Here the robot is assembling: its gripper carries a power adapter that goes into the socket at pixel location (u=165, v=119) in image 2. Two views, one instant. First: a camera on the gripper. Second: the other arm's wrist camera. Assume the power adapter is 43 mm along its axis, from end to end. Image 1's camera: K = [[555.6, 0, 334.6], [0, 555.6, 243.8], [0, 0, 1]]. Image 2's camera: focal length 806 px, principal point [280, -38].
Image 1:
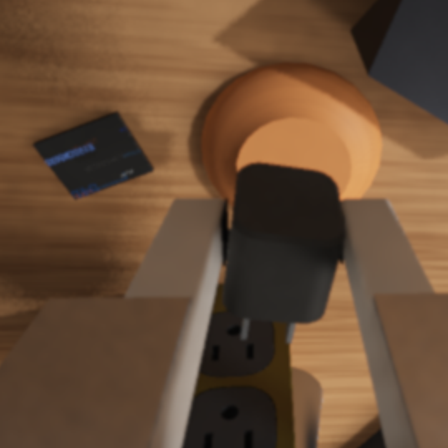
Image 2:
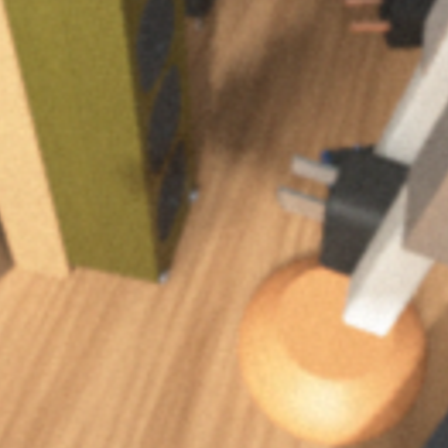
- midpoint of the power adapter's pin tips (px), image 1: [266, 320]
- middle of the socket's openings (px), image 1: [229, 427]
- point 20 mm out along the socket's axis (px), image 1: [224, 388]
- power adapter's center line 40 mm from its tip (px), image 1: [288, 207]
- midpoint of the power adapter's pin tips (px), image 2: [284, 189]
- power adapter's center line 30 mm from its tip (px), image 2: [379, 221]
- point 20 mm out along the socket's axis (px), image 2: [225, 130]
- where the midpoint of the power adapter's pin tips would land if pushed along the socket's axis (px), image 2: [153, 163]
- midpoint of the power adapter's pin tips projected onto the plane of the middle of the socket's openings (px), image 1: [269, 409]

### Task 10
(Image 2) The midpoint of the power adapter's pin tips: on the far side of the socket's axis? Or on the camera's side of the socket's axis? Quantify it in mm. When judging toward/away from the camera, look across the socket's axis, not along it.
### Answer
camera's side, 3 mm

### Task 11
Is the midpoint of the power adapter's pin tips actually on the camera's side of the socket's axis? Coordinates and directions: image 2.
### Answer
yes

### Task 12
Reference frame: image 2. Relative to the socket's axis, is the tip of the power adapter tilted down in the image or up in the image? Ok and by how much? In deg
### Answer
up, 7 degrees

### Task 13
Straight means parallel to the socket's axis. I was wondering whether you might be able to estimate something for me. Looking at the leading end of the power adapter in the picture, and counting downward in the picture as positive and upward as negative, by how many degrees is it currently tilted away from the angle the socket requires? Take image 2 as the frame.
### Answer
-7°

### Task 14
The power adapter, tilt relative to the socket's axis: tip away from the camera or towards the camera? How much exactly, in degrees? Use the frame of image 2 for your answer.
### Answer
away, 6 degrees

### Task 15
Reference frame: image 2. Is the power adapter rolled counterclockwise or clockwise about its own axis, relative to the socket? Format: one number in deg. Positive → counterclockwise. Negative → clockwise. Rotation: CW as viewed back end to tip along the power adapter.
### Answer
-2

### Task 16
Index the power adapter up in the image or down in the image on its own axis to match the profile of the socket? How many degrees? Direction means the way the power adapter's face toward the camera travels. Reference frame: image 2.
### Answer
down, 2 degrees

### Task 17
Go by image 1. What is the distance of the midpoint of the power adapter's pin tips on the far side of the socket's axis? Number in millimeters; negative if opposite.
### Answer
+5

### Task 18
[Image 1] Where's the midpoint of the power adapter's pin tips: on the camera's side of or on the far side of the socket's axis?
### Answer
far side
